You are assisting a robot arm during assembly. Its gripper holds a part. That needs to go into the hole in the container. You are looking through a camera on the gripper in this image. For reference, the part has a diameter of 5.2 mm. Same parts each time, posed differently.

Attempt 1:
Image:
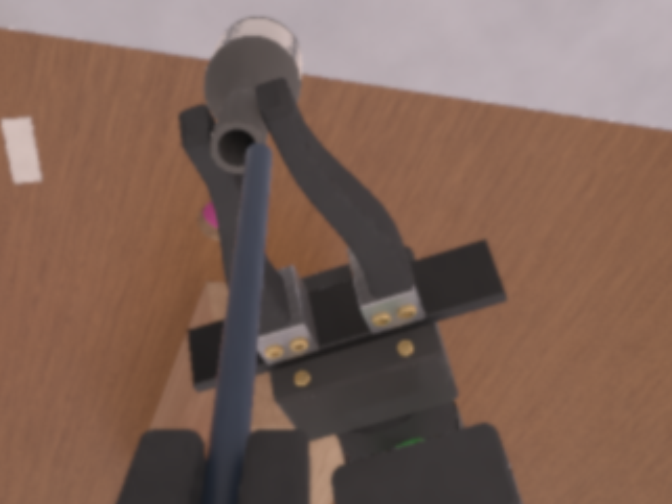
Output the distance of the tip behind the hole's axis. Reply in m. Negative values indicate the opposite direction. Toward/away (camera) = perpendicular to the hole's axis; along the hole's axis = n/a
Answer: -0.008

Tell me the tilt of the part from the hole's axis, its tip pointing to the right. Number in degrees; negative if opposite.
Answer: -2

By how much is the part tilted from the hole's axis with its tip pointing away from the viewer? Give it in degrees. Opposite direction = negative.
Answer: -9
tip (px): (259, 154)

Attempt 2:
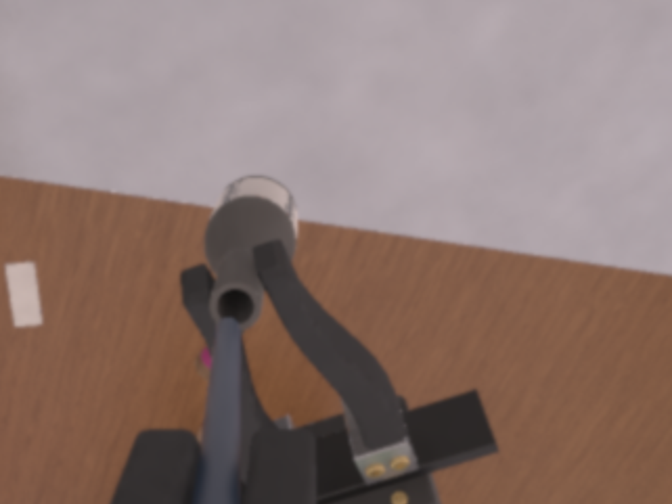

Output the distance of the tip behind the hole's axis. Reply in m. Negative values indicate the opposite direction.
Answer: -0.004

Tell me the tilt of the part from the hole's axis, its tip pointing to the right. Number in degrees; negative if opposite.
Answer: -2

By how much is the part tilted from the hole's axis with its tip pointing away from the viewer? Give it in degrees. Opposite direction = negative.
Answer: +10
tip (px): (227, 329)

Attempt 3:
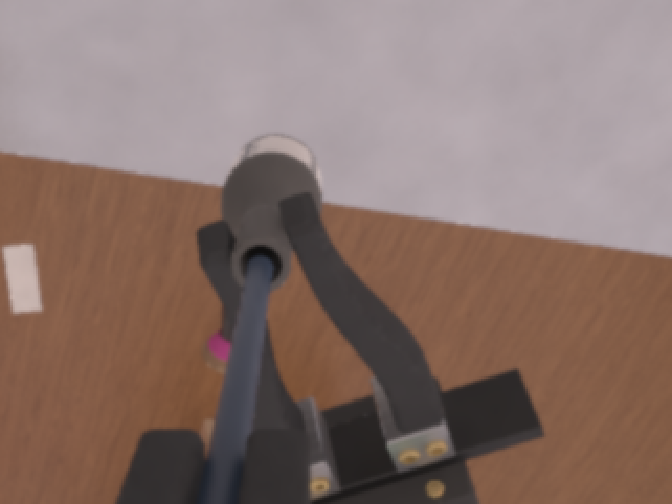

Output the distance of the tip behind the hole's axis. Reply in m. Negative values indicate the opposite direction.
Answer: 0.000

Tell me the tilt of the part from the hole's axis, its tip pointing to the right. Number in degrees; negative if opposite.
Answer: 0

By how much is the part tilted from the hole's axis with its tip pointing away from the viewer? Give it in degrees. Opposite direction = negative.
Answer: 0
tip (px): (260, 268)

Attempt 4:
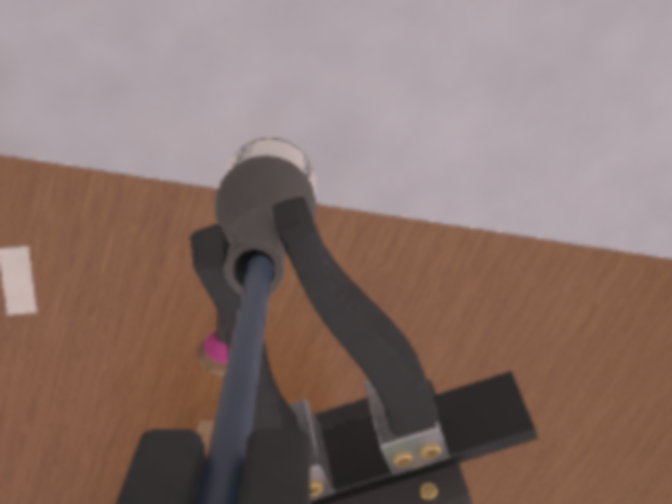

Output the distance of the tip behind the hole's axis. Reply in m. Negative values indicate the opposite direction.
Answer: -0.001

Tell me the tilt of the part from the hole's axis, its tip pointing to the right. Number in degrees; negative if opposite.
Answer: 0

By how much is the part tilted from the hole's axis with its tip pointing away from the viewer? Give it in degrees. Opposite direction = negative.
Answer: 0
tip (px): (260, 268)

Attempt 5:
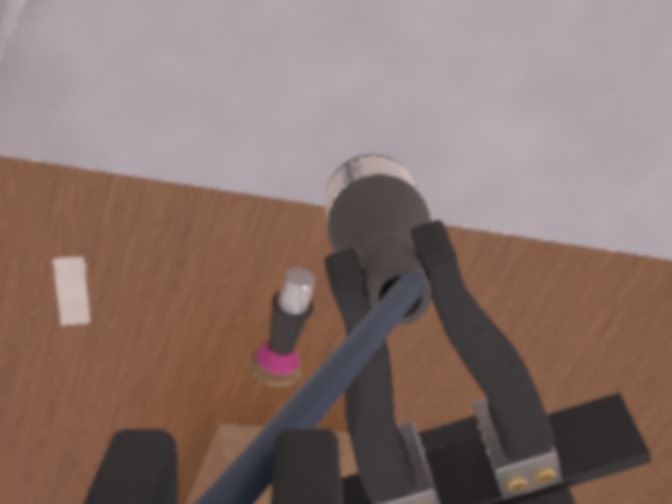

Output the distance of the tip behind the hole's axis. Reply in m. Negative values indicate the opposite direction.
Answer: -0.002

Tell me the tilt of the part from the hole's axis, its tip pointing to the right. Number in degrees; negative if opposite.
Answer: +18

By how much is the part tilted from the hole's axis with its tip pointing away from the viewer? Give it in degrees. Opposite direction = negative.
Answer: +8
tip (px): (412, 283)

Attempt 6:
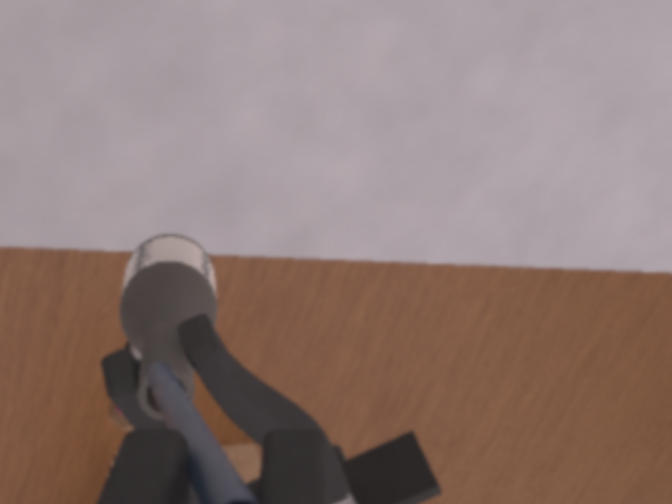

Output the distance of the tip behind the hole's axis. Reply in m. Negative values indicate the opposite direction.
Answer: -0.010

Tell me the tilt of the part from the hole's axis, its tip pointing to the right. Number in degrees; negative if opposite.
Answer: -4

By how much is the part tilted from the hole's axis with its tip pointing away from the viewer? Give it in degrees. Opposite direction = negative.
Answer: +15
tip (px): (158, 374)
